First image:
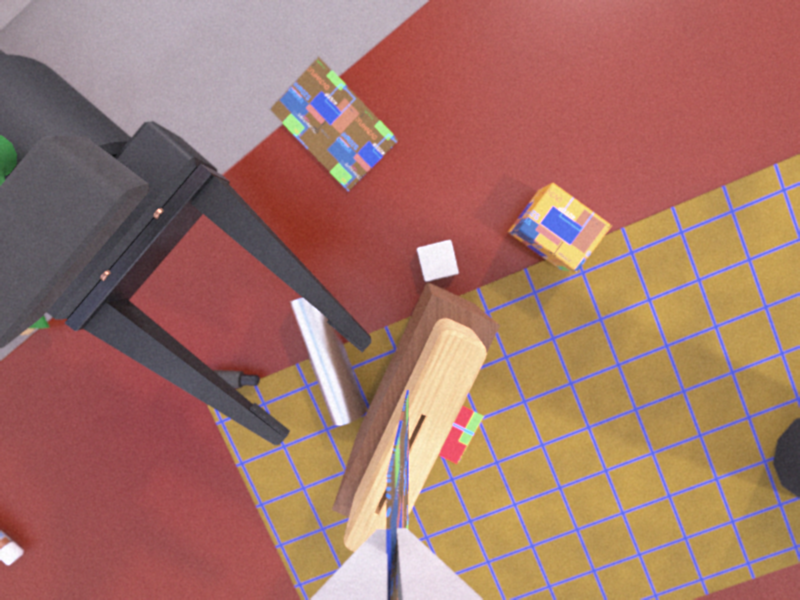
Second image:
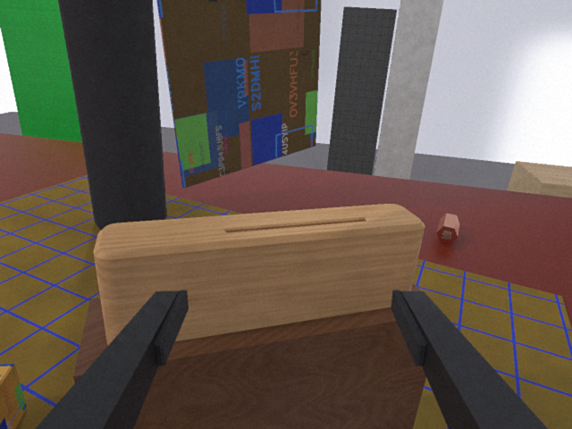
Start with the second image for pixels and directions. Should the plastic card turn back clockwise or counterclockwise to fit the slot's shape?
clockwise

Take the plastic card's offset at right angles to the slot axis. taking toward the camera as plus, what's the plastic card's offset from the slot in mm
+8.9 mm

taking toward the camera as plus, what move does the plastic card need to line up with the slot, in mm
-8.9 mm

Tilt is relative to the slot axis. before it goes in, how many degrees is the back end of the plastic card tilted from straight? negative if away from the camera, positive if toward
+5°

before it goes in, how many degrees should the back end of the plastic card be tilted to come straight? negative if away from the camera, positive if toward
-5°

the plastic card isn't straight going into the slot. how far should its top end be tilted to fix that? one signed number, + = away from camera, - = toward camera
+5°

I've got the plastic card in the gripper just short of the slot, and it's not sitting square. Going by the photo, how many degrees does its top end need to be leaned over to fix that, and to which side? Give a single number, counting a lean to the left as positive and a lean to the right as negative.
-3°

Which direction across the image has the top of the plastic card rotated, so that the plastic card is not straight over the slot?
Left

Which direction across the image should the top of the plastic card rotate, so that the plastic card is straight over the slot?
Right

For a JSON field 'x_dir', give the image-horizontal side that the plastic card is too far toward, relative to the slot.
left

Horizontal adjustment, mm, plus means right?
16.3 mm

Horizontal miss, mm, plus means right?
-16.3 mm
